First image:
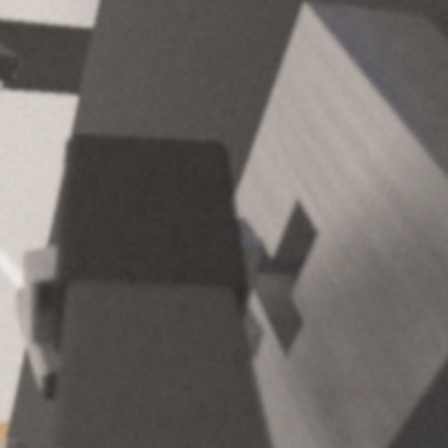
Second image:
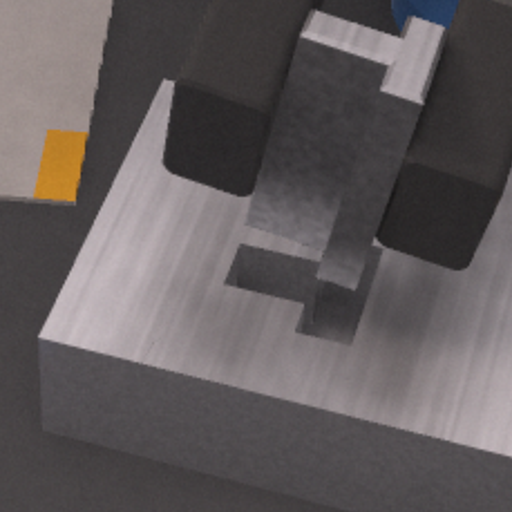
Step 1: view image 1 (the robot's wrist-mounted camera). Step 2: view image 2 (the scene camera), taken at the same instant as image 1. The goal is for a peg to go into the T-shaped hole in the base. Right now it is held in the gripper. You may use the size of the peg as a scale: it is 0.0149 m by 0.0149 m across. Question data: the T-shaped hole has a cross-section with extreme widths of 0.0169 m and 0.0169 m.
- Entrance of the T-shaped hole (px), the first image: [285, 267]
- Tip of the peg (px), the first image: [246, 276]
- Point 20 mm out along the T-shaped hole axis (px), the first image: [139, 265]
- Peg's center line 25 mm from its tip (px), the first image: [55, 309]
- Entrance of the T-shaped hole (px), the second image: [299, 279]
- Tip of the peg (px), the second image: [308, 234]
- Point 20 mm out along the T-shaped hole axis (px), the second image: [314, 156]
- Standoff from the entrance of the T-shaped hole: 6 mm
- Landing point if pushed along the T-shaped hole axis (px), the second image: [303, 269]
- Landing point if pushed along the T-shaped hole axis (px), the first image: [289, 276]
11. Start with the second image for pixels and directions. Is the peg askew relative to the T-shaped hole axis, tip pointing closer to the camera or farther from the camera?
Closer
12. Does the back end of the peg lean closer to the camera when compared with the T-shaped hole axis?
No
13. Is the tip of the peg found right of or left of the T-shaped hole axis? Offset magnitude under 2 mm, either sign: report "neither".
neither
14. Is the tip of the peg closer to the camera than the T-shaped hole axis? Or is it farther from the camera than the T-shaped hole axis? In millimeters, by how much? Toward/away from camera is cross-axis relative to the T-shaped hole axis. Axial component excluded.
Farther, 2 mm
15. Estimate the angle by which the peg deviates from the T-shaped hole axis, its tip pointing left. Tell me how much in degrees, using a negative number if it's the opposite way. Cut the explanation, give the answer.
9
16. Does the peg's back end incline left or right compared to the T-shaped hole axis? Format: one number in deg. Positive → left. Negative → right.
-9
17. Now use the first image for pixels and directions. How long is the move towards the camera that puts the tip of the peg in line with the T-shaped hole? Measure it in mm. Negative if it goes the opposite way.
-1
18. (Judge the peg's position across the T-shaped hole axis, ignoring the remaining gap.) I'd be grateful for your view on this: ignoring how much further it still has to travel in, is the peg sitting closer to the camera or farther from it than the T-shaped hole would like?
closer
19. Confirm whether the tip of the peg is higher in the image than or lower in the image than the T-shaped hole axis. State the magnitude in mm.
Lower, 1 mm
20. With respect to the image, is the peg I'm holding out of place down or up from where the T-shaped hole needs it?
down
